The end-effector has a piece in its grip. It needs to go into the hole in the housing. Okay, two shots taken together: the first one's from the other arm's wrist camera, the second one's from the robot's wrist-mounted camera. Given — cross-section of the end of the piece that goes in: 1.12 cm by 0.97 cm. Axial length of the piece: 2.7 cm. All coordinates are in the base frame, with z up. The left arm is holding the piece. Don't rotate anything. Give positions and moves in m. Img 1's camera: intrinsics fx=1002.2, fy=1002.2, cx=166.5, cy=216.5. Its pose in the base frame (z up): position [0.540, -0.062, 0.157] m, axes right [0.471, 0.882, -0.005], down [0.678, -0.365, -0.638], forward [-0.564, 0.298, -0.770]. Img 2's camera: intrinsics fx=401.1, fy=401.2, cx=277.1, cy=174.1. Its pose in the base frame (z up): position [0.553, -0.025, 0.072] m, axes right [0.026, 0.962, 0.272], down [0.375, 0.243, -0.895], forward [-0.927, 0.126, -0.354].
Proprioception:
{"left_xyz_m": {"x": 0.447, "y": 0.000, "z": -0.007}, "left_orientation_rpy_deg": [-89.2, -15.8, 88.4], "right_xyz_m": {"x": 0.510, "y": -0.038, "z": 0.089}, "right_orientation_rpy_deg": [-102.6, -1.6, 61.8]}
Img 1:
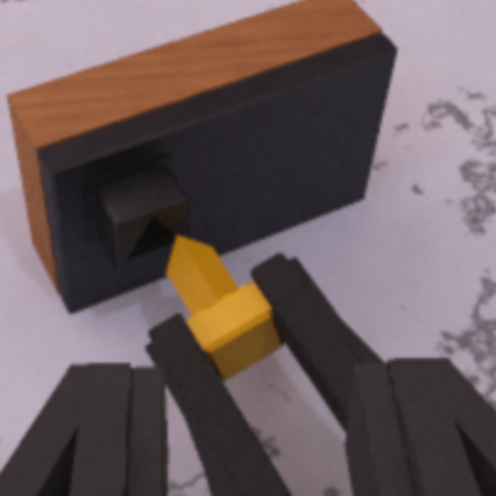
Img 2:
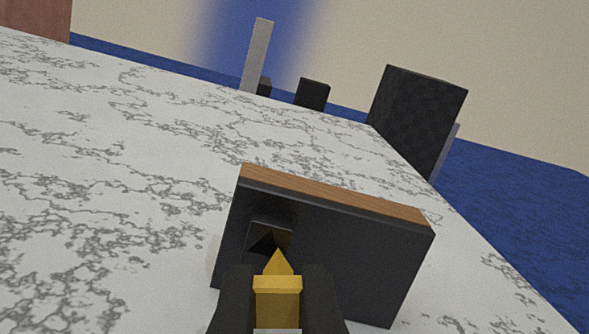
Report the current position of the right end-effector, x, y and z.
{"x": 0.510, "y": -0.038, "z": 0.089}
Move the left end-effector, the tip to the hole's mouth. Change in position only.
{"x": -0.004, "y": -0.005, "z": 0.003}
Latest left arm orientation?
[-89.2, -15.8, 88.4]
